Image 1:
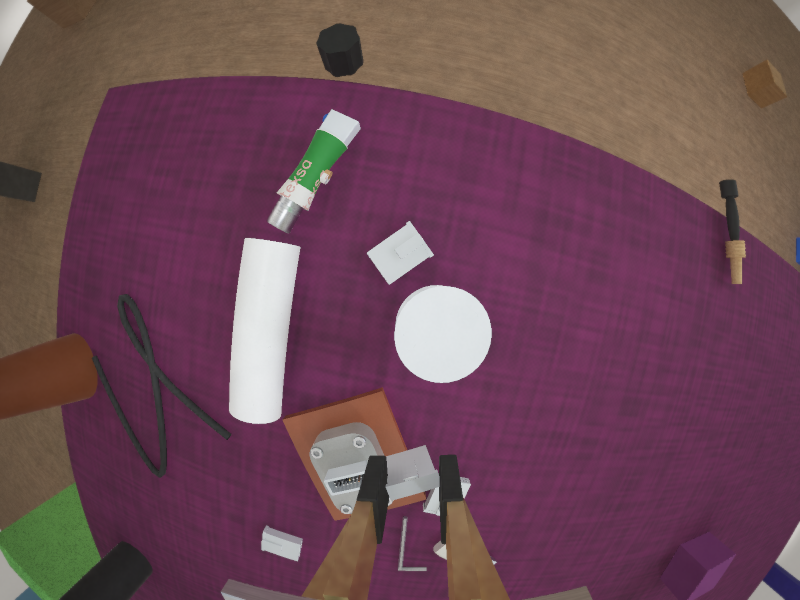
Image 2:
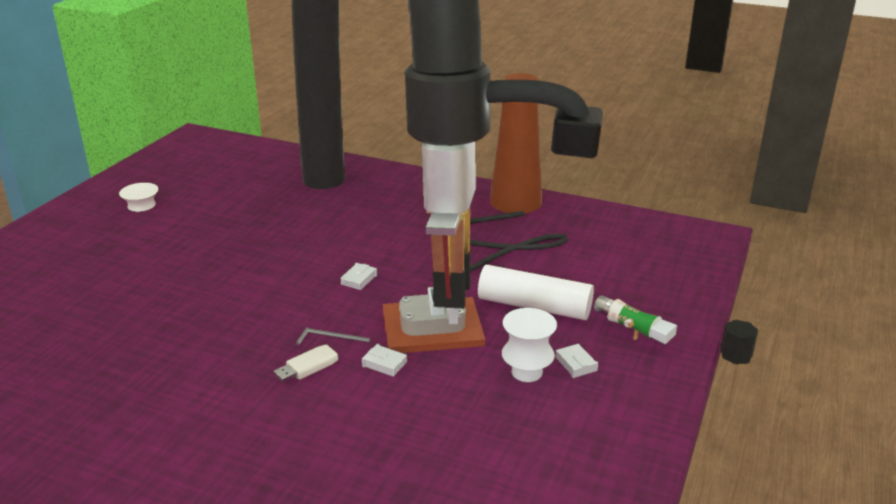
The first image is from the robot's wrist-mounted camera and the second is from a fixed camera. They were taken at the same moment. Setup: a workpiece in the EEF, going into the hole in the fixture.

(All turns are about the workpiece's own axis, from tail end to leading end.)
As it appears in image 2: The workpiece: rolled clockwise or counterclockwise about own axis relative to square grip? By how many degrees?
14° counterclockwise
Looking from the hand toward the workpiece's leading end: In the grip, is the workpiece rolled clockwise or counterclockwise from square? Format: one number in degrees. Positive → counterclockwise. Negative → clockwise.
14
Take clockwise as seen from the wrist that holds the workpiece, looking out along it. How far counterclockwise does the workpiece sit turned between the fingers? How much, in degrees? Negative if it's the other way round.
14
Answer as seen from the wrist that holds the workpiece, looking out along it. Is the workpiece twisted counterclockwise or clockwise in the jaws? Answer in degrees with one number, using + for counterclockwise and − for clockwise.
14
